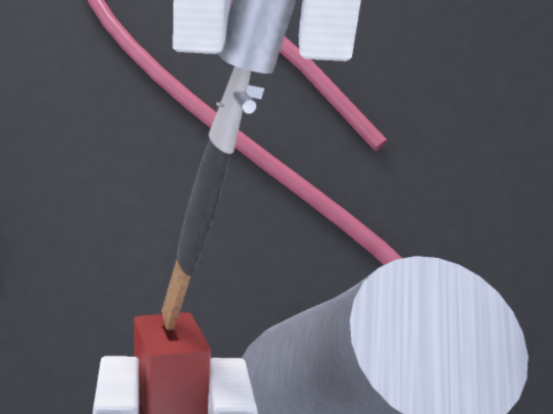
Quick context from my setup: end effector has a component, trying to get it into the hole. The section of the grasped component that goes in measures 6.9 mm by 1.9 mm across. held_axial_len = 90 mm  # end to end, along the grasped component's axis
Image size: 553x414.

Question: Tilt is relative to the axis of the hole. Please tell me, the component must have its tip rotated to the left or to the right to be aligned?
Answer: To the right.

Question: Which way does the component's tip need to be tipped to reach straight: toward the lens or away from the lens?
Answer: Toward the lens, by 10°.

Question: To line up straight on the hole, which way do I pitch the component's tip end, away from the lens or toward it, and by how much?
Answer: Toward the lens, 10°

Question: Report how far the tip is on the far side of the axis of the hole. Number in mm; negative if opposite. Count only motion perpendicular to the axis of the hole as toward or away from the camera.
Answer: 4

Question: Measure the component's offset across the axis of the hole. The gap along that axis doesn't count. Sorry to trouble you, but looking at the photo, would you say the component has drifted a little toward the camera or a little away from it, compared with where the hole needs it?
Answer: away

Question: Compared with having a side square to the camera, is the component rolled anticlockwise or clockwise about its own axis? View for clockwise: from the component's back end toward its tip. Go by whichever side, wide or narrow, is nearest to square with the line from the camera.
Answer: anticlockwise

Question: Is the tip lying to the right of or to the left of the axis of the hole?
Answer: left

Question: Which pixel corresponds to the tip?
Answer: [167, 320]

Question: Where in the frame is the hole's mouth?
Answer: [170, 332]

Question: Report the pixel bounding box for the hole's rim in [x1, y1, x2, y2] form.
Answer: [161, 324, 179, 341]

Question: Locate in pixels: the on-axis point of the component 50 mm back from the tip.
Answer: [234, 97]

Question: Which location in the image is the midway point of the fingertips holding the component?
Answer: [261, 44]

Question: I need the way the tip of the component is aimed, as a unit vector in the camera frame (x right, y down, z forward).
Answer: [-0.24, 0.87, 0.44]

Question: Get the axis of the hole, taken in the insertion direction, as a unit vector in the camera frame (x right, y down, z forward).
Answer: [-0.02, 0.96, 0.29]

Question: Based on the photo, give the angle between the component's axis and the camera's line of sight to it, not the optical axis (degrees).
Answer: 55°

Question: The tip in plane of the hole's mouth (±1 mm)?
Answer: yes

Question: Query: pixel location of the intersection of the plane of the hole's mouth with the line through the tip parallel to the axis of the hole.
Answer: [167, 323]
